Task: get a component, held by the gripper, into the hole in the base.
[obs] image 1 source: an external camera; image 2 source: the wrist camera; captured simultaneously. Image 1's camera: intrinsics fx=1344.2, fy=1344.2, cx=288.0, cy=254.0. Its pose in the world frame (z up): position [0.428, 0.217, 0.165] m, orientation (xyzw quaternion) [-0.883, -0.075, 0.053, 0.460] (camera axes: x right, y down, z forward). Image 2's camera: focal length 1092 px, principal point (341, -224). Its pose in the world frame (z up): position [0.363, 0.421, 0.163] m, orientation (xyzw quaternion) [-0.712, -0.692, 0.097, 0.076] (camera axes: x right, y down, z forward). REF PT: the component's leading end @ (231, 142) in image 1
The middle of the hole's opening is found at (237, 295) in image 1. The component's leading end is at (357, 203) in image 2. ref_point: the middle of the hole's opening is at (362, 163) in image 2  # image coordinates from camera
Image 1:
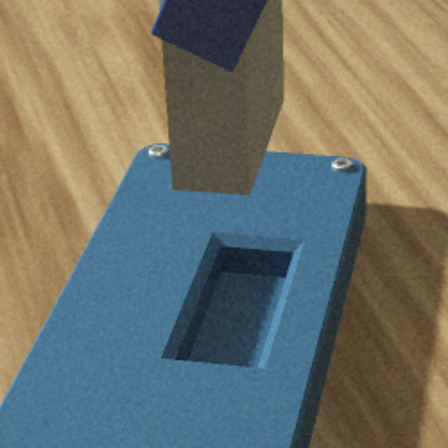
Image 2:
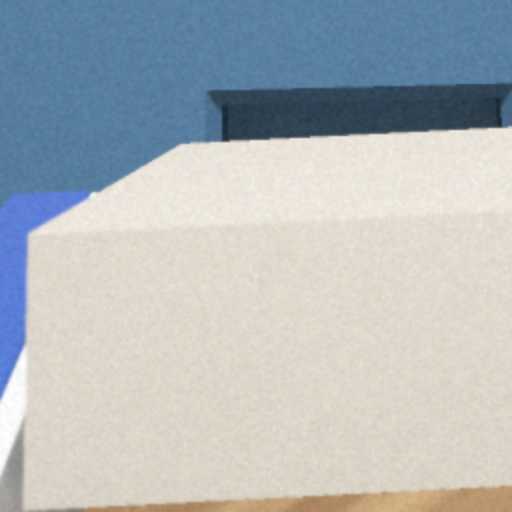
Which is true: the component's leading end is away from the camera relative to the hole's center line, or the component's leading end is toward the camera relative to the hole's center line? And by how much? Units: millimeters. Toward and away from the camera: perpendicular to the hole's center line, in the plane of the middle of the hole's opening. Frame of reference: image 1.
Toward, 0.1 mm
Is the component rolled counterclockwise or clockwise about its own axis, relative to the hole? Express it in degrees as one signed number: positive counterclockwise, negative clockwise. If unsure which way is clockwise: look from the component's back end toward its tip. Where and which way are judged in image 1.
1.4
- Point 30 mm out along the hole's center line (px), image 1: (229, 160)
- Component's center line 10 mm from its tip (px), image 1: (229, 91)
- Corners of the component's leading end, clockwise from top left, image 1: (215, 95), (284, 99), (250, 195), (172, 190)
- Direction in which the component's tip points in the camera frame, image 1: [0.02, 0.83, 0.55]
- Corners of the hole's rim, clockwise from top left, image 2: (219, 105), (501, 98), (509, 222), (219, 228)
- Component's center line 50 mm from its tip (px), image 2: (361, 330)
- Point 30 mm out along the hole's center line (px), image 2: (357, 192)
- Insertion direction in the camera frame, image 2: [0.03, 0.24, 0.97]
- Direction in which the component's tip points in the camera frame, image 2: [0.01, 0.24, 0.97]
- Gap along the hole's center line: 33.9 mm
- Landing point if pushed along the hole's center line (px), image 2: (362, 168)
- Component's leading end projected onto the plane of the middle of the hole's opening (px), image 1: (240, 295)
